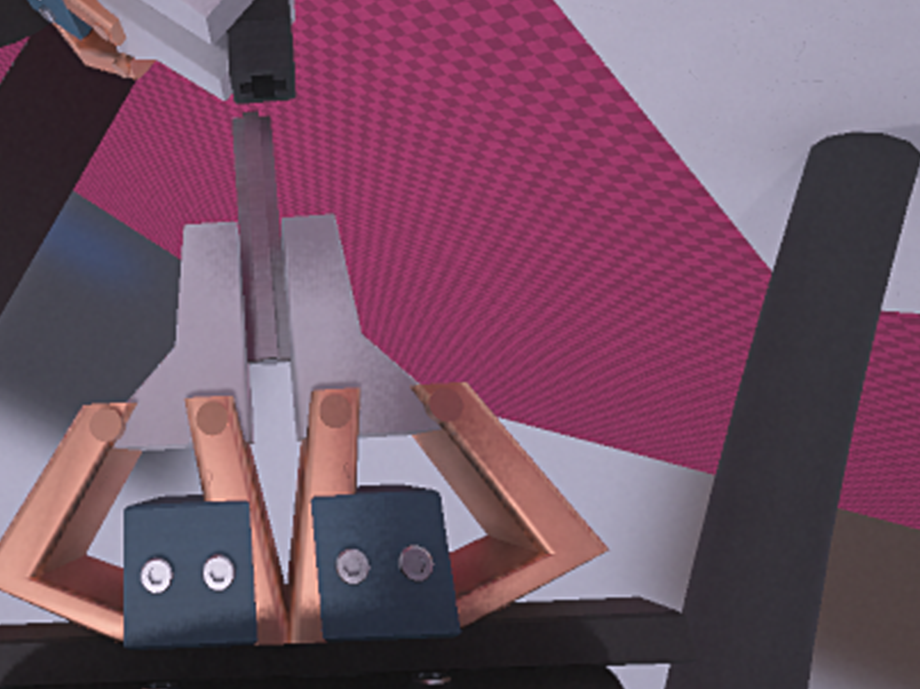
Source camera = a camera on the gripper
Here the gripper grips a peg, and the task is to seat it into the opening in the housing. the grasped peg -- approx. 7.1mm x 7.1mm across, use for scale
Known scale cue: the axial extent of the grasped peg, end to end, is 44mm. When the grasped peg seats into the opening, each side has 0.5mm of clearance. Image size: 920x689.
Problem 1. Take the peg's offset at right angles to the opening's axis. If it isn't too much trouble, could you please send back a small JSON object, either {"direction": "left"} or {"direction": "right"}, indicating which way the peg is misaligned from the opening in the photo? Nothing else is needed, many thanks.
{"direction": "left"}
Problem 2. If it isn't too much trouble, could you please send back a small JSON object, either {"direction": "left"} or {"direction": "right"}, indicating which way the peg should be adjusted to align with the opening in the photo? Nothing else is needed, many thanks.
{"direction": "right"}
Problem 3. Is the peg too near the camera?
No
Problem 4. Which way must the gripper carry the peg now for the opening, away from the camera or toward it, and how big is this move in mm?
Toward the camera, 6.6 mm.
